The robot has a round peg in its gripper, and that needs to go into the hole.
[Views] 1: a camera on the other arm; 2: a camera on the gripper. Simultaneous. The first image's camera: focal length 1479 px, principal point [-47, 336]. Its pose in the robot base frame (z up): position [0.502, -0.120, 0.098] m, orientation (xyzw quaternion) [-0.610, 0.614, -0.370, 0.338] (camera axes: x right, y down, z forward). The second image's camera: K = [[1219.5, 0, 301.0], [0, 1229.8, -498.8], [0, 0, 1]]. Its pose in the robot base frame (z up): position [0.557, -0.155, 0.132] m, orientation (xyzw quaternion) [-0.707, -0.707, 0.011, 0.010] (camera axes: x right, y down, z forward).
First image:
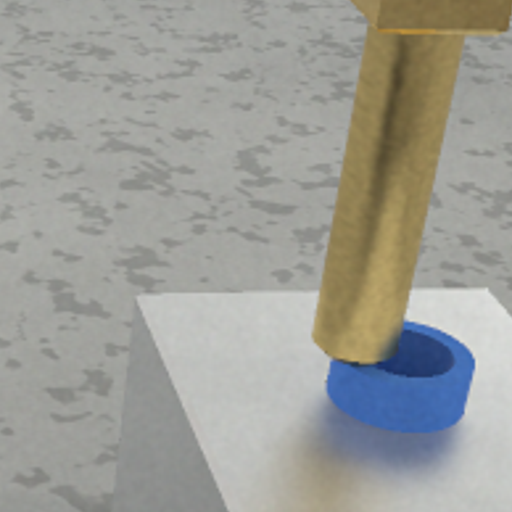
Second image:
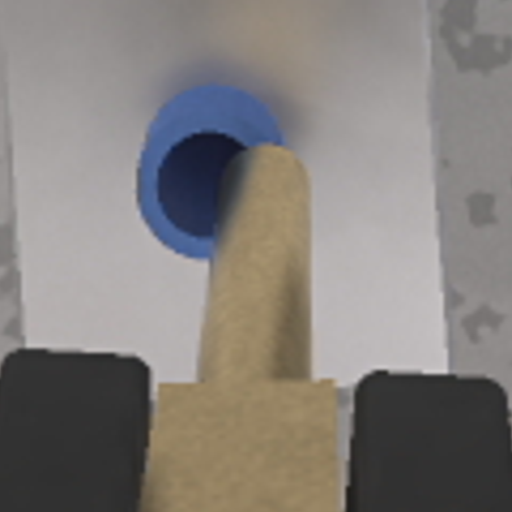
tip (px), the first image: [352, 350]
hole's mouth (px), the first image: [404, 352]
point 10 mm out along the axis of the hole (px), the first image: [427, 243]
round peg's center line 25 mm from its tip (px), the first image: [410, 59]
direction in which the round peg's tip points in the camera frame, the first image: [-0.04, 0.87, 0.50]
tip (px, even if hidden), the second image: [265, 185]
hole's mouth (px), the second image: [209, 185]
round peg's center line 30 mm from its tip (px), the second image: [247, 490]
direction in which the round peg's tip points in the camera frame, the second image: [0.00, 0.03, 1.00]
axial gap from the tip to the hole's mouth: 0.2 mm
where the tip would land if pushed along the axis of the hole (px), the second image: [265, 184]
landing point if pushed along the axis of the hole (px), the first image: [352, 351]

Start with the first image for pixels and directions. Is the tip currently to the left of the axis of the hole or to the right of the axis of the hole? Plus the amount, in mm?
left, 4.0 mm

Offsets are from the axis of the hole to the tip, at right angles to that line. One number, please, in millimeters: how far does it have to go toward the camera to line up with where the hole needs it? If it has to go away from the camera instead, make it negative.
-1.6 mm

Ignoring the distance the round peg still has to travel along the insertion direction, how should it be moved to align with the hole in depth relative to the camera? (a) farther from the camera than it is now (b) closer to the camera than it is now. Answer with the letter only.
a
